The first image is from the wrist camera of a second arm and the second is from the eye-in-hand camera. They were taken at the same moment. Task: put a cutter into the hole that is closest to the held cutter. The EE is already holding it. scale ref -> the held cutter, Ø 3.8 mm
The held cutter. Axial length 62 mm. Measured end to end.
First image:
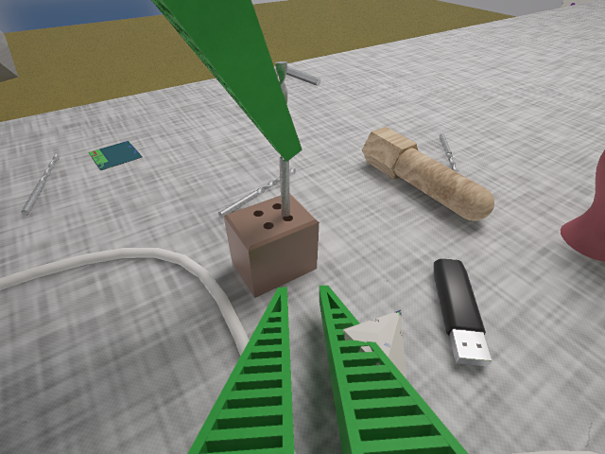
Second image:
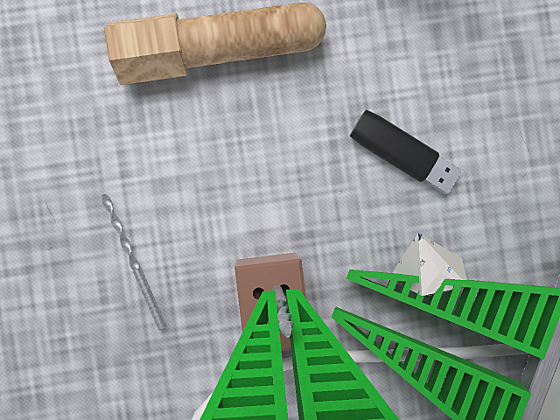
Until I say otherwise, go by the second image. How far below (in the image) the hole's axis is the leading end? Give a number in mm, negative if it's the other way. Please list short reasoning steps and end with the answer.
Leading end at [277, 290], hole at [283, 290]
Gap along the axis ≈ 0.2 mm
Pushed straight in, it lands at [277, 290]
Its miss has a component of 0.4 px up in the image
Scale that way ≈ 2.73 px/mm
Offset = 0.4 / 2.73 = 0.1 mm
Final answer: -0.1

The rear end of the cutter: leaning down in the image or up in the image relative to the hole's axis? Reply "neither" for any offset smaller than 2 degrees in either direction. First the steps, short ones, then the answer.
Leading end at [277, 290]
50 mm back along its center line: [285, 319]
If it were straight, that would be at [285, 319]
The difference has a component of 0.0 px up in the image
At about 3.81 px/mm, that's 0.0 / 3.81 = 0.0 mm
Its rear end leans asin(0.0 / 50) = 0° that way
Final answer: neither

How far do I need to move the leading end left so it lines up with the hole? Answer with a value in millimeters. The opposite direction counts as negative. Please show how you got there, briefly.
Leading end at [277, 290], hole at [283, 290]
Gap along the axis ≈ 0.2 mm
Pushed straight in, it lands at [277, 290]
Its miss has a component of 6.8 px left
Scale that way ≈ 2.72 px/mm
Offset = 6.8 / 2.72 = 2.5 mm
Final answer: -2.5

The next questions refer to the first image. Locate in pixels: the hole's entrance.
[287, 218]

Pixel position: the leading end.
[285, 214]

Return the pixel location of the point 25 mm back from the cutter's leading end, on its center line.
[284, 163]

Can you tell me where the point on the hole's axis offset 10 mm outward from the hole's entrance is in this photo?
[287, 199]

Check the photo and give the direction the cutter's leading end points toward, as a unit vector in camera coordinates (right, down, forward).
[-0.01, 0.75, 0.67]

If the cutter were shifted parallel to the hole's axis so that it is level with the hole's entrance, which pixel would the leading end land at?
[285, 214]
